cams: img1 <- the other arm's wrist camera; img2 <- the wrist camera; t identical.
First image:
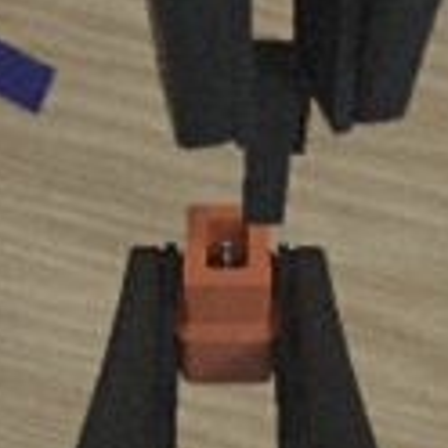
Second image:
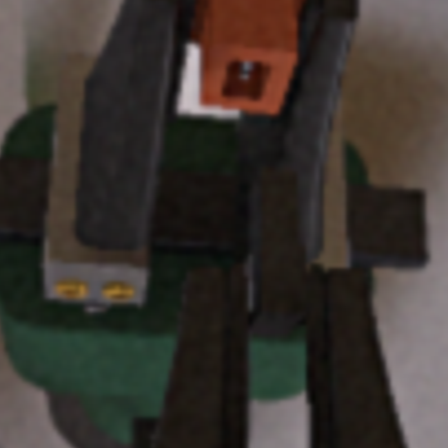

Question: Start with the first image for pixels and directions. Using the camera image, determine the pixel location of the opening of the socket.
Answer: (227,243)
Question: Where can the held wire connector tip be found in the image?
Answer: (263,201)
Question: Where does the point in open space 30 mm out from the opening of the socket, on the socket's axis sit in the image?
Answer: (227,42)
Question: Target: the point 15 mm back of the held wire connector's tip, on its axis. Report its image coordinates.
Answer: (270,100)
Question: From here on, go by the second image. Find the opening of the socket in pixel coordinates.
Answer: (246,80)
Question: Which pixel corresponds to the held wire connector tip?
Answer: (273,180)
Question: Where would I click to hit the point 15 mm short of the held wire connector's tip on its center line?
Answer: (274,295)
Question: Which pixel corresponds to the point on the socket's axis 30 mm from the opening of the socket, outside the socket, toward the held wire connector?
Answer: (246,306)
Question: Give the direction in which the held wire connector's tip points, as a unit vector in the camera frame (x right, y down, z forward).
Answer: [0.00, -0.94, 0.34]
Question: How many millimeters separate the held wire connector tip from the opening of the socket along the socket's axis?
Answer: 11.7 mm
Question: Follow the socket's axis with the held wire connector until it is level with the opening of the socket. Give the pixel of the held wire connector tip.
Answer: (272,99)
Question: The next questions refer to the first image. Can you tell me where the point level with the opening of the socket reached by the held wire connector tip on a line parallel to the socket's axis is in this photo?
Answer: (259,265)
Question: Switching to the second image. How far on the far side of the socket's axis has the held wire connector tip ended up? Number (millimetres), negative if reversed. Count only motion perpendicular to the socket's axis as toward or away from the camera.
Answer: 4.1
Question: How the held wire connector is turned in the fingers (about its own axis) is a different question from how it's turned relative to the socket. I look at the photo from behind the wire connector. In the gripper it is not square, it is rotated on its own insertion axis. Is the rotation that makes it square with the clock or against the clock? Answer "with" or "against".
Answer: against
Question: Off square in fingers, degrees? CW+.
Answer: +14°
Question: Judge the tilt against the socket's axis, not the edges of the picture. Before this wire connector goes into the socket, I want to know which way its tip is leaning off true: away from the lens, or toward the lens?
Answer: Toward the lens
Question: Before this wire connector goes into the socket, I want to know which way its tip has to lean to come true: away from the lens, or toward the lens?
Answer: Away from the lens
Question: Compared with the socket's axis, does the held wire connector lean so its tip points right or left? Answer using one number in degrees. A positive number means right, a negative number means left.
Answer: 0
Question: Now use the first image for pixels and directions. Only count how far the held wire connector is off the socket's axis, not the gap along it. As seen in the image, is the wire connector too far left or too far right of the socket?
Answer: Too far right
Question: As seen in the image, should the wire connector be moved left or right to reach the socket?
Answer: Left
